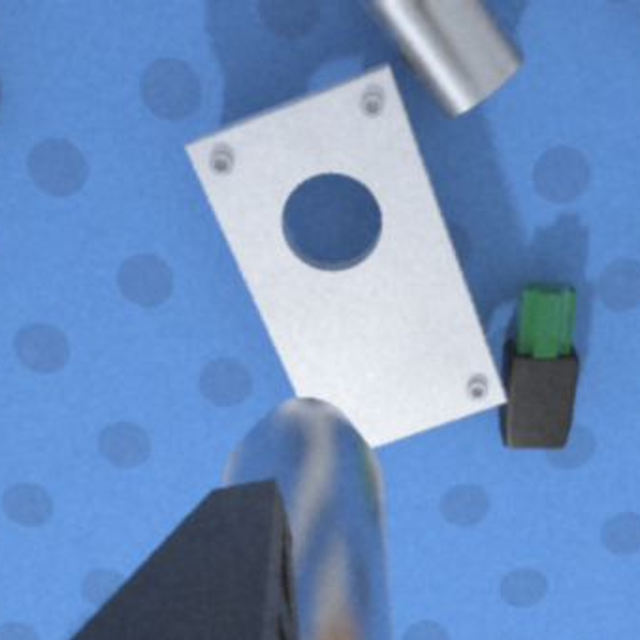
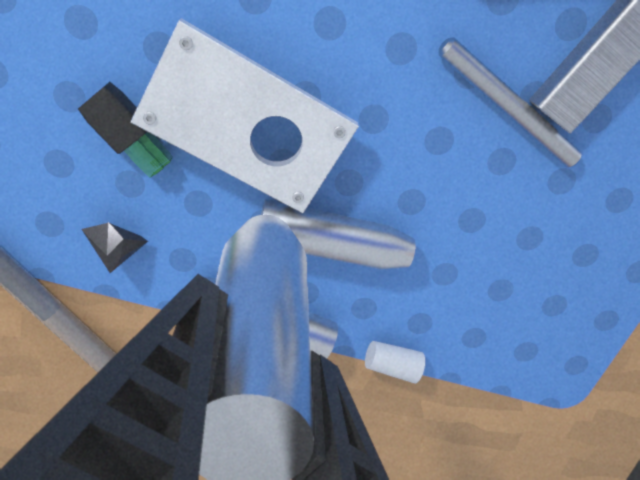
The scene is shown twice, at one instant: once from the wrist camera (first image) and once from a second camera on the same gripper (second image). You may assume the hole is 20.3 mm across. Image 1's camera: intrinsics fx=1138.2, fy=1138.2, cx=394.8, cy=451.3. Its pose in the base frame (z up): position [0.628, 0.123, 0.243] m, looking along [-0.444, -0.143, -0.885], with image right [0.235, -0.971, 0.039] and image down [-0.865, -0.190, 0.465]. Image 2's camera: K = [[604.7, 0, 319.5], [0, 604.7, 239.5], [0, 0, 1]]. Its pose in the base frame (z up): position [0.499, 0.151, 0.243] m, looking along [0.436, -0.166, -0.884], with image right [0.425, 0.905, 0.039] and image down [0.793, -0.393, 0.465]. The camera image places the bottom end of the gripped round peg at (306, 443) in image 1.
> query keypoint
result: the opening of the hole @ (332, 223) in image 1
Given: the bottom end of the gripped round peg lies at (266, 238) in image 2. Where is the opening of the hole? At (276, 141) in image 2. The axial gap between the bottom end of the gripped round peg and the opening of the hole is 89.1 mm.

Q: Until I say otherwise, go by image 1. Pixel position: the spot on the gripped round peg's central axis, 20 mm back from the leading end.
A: (301, 521)

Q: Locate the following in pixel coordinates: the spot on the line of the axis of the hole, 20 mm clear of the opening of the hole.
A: (330, 254)

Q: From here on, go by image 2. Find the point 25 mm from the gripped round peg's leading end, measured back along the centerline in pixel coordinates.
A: (261, 293)

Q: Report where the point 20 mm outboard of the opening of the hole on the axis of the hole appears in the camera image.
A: (274, 159)

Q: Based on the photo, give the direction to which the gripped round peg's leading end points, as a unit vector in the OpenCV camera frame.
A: [-0.04, -0.46, 0.88]

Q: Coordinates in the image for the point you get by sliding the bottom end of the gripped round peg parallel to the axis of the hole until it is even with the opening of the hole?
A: (275, 130)

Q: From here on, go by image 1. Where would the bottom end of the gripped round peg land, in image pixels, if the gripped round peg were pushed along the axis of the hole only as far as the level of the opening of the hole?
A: (319, 240)

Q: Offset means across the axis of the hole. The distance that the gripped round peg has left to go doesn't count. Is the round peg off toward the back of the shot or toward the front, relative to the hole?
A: Toward the back

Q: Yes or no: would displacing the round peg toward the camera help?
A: Yes

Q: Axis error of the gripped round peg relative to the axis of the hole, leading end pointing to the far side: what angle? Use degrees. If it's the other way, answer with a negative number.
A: 0
